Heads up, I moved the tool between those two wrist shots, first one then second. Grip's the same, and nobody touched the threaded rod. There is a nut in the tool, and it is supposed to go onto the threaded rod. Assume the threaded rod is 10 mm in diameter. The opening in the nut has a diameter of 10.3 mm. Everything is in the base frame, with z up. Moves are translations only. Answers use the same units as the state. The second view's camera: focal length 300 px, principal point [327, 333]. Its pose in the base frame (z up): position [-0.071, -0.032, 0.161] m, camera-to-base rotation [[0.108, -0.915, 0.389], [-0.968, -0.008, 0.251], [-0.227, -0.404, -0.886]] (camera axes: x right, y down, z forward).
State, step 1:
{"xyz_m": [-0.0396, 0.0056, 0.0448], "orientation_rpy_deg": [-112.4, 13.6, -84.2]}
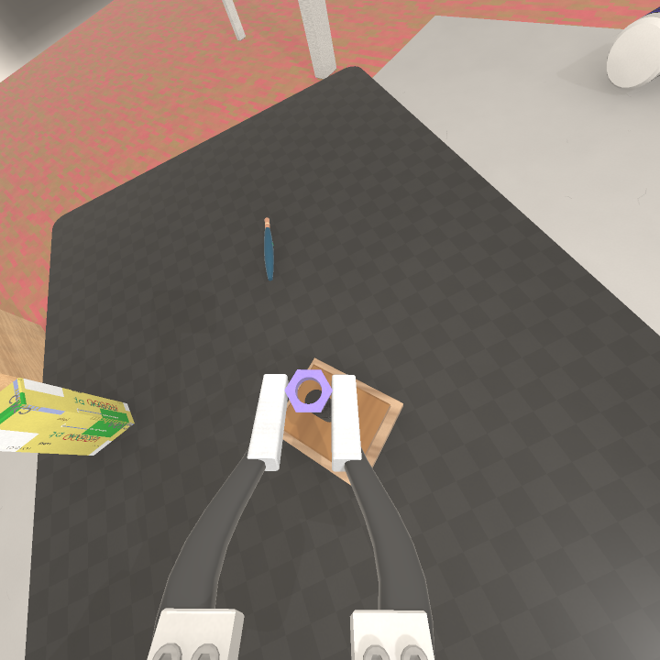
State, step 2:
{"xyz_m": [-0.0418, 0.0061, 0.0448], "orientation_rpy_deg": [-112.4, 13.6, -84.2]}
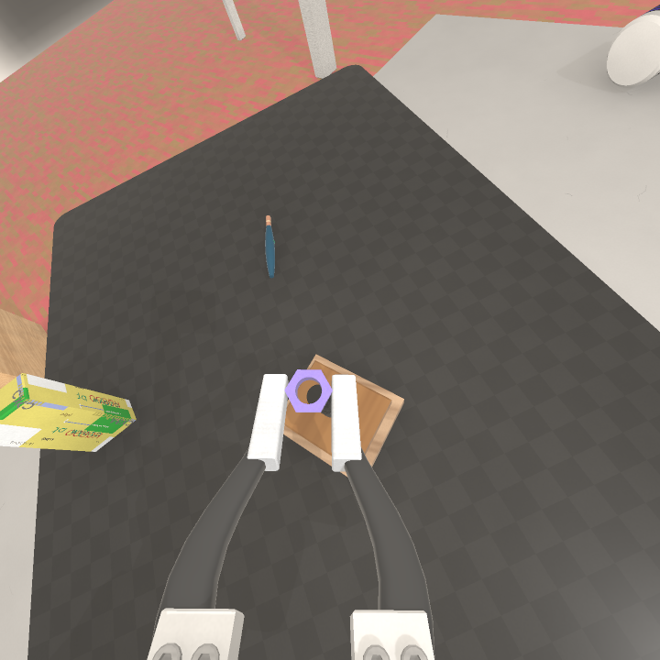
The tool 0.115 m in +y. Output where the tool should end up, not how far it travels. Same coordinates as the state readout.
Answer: [-0.0418, 0.1211, 0.0448]
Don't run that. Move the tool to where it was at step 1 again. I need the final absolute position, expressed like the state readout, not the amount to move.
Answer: [-0.0396, 0.0056, 0.0448]
